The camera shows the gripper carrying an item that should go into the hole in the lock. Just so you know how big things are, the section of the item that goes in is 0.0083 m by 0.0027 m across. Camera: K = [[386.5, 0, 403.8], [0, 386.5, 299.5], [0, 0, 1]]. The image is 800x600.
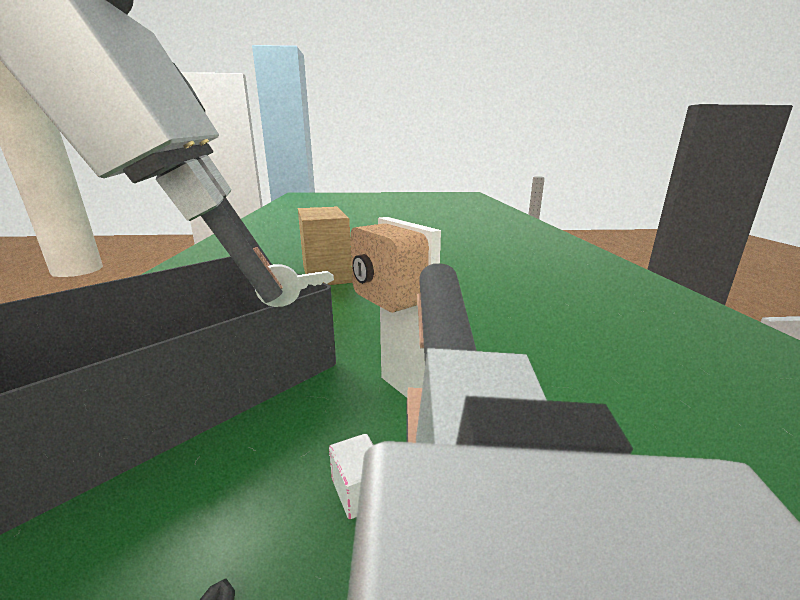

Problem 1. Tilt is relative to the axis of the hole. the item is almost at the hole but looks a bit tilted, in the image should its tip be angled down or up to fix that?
its tip should be angled up.
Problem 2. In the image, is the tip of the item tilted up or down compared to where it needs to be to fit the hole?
down
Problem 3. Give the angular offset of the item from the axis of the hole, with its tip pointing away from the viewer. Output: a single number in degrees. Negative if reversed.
-23
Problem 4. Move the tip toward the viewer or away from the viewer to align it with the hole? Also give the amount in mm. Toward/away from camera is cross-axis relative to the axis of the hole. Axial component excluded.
toward, 10 mm
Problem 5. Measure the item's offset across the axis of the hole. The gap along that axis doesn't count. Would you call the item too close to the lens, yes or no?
No
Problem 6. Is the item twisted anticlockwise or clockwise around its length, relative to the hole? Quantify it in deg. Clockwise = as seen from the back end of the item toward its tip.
Can't tell exactly from this view: somewhere between 25° clockwise and 10° anticlockwise. I'd look again from closer, or from another side.
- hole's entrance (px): (359, 269)
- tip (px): (333, 277)
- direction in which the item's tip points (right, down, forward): [0.96, -0.17, 0.21]
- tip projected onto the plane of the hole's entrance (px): (352, 273)
